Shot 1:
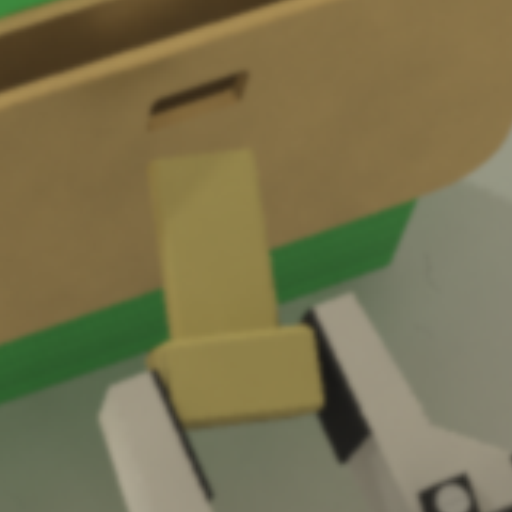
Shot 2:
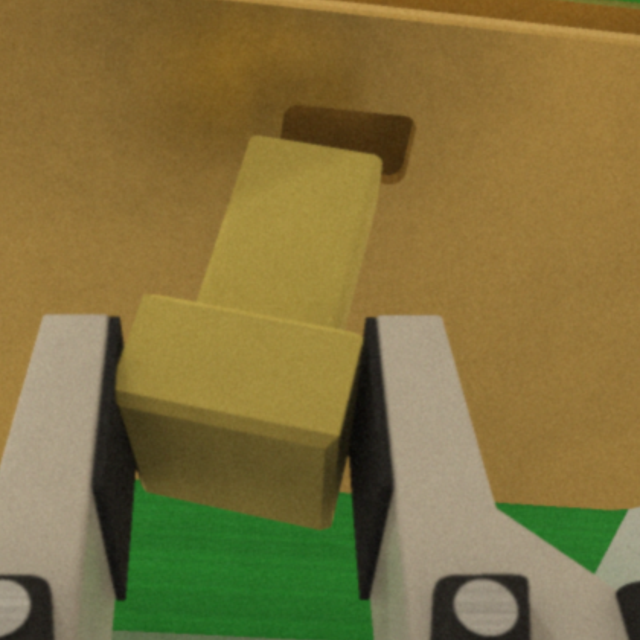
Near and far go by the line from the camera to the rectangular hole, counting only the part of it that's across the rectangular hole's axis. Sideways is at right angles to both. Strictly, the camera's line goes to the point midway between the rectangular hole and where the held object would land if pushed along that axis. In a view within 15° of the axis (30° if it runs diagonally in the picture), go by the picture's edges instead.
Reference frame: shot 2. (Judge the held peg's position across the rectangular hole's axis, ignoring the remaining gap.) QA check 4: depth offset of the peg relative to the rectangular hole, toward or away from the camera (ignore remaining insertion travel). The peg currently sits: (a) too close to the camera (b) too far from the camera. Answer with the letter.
a
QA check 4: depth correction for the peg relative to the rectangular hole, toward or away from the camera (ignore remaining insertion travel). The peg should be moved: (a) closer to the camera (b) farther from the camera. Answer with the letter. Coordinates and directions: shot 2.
b
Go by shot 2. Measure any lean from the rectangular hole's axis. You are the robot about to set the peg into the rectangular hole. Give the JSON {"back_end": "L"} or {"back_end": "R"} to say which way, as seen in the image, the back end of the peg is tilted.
{"back_end": "L"}
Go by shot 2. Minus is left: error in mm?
-4.0 mm
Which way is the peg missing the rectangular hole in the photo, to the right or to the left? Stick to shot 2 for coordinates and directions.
It's missing it to the left.
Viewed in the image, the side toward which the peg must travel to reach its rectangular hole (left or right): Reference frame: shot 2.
Right
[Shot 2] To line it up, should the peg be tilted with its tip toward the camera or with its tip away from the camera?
Tilt it 18° with its tip away from the camera.
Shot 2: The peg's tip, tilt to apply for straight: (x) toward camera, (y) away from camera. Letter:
y
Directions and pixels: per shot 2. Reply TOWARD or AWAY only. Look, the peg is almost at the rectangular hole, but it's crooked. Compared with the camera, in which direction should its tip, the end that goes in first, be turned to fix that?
AWAY
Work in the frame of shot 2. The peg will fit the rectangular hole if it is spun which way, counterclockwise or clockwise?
clockwise
